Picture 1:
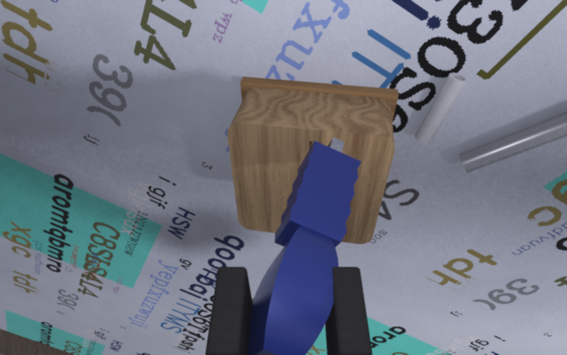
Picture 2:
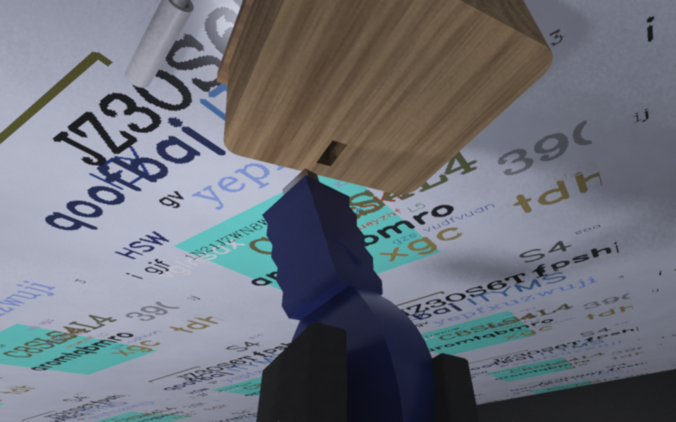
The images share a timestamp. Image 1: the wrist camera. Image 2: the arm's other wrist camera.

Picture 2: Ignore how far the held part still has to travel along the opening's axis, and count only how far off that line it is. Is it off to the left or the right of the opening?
left
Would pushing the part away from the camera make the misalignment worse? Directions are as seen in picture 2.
Yes
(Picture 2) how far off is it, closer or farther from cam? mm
farther, 4 mm
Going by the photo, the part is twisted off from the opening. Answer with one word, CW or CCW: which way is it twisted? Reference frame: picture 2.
CW
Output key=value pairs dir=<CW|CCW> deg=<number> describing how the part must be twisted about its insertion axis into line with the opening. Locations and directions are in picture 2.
dir=CCW deg=19
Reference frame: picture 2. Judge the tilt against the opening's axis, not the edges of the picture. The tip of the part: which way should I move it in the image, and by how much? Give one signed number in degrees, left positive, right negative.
-11°
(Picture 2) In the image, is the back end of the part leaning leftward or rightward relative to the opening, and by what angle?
Rightward, 11°
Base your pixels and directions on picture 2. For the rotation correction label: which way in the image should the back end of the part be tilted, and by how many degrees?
Left, 11°
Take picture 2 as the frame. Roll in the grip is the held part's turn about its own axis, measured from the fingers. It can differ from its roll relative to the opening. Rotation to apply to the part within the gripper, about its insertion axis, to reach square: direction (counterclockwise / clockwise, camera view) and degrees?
counterclockwise, 18°
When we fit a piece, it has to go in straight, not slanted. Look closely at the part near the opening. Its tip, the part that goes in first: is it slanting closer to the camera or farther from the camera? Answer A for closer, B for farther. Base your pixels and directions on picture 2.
B
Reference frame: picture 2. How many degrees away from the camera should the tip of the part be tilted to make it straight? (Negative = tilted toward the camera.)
-5°
